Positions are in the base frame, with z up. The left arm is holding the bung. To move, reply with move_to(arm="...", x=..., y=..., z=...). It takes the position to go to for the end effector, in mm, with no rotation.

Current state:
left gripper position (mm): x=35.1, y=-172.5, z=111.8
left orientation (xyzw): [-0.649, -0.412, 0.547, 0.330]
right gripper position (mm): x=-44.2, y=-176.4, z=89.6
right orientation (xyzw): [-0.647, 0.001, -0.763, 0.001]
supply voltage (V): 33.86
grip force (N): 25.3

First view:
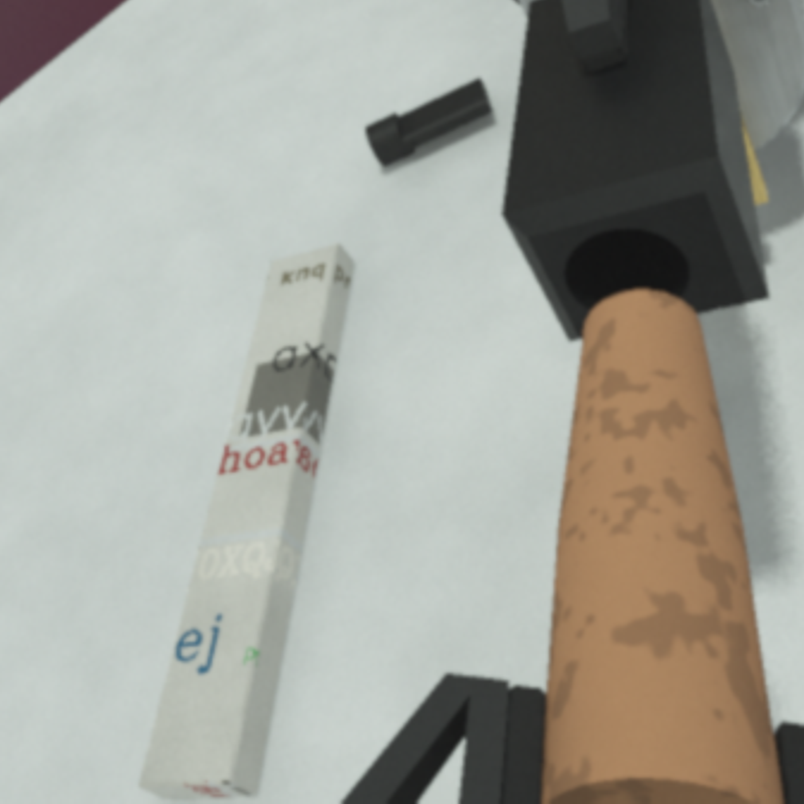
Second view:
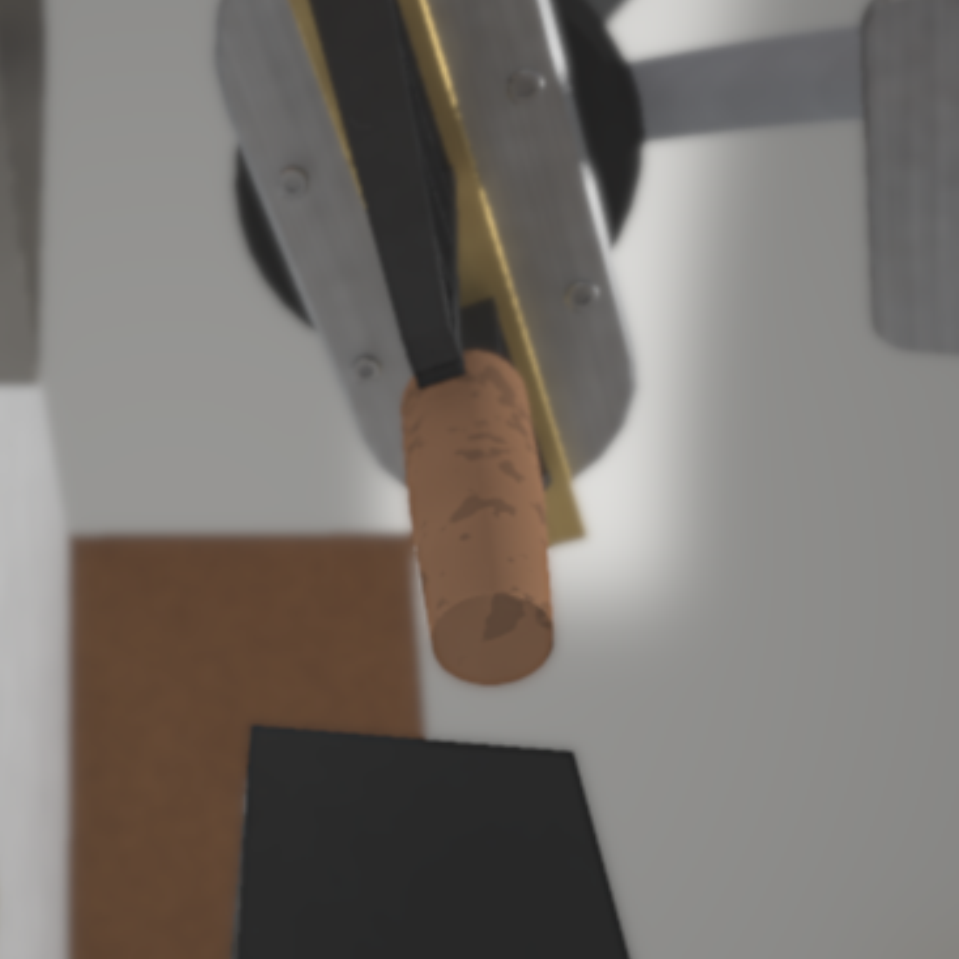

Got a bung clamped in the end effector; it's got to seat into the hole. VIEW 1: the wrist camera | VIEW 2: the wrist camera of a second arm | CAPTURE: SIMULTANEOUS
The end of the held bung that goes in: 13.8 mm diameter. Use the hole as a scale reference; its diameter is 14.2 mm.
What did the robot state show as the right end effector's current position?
x=-44.2, y=-176.4, z=89.6
